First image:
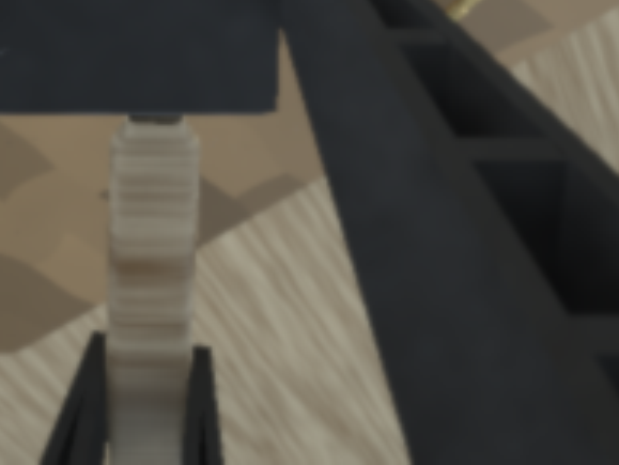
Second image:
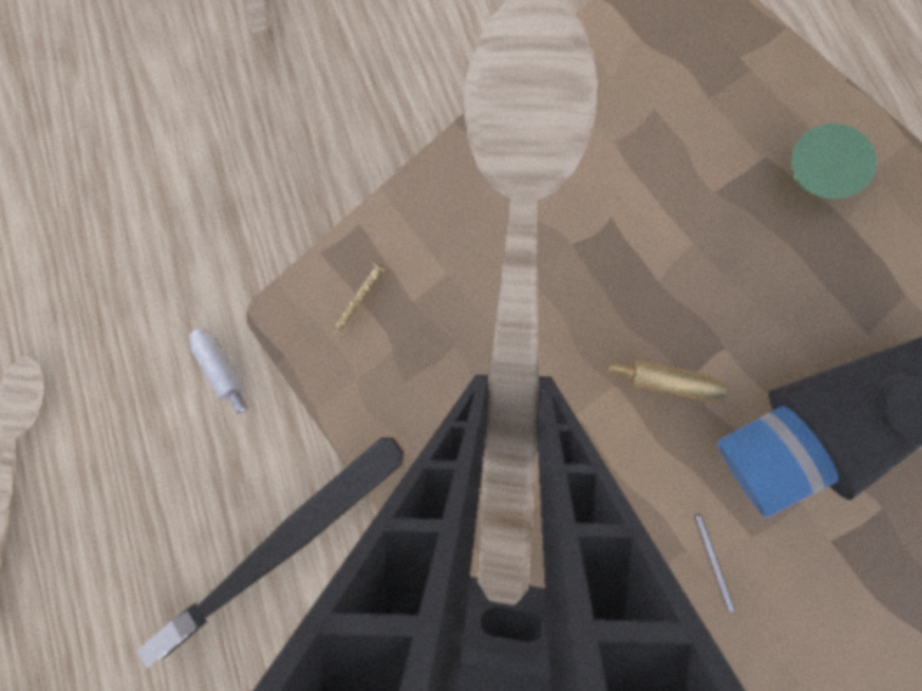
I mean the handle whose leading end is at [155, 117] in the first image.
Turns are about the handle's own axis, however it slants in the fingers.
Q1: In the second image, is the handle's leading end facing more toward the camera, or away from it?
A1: Away
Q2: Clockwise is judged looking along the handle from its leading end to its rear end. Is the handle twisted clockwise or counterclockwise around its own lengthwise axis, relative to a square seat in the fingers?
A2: Counterclockwise
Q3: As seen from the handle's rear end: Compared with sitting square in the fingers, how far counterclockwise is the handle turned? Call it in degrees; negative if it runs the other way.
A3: -9
